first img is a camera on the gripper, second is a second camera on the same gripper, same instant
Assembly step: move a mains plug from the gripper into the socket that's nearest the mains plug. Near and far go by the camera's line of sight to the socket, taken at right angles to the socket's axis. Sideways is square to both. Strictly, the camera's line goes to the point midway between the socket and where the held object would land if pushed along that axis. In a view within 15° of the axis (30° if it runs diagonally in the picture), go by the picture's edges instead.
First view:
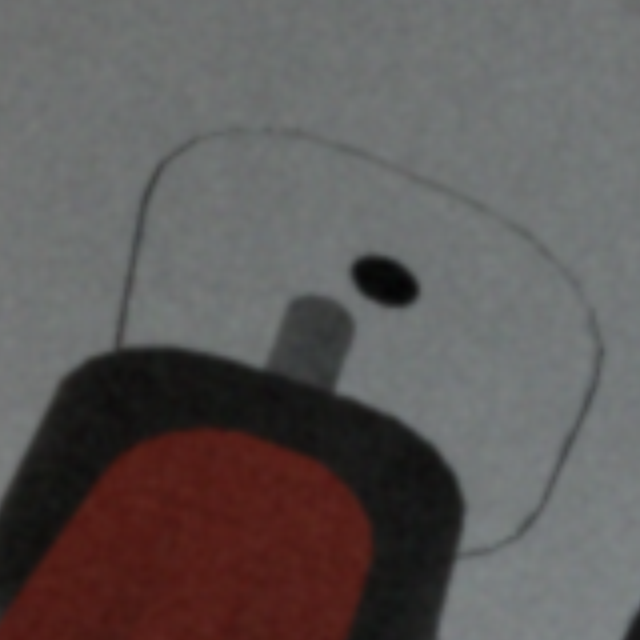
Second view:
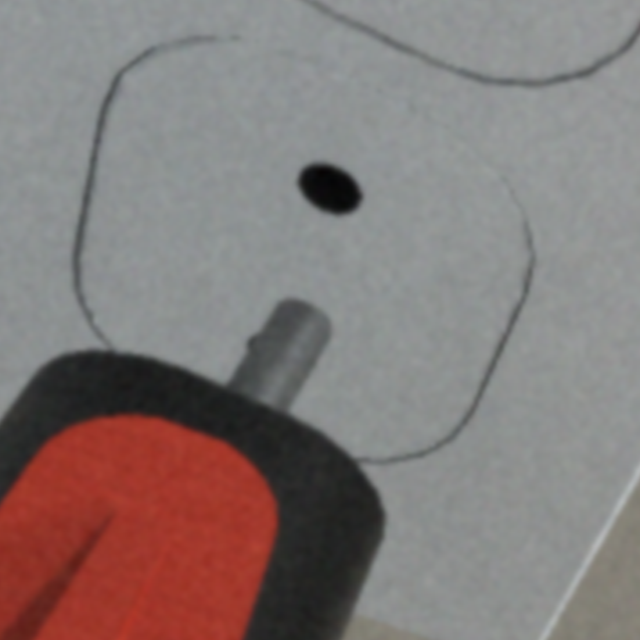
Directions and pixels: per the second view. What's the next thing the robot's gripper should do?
Swing the mains plug's rear end 4 degrees right and 4 degrees to the near side, pivoting on its tip. Move the mains plug 2 mm left and 3 mm to the near side. Then push it straight in.
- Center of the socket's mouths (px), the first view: (357, 368)
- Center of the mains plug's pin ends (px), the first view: (294, 414)
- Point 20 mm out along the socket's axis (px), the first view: (269, 554)
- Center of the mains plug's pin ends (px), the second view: (282, 395)
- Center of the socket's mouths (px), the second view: (302, 275)
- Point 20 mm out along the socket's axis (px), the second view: (222, 442)
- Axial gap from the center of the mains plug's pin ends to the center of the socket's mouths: 10 mm
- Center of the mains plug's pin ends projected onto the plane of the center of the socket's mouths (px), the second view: (318, 316)
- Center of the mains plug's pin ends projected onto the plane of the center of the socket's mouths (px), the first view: (338, 325)
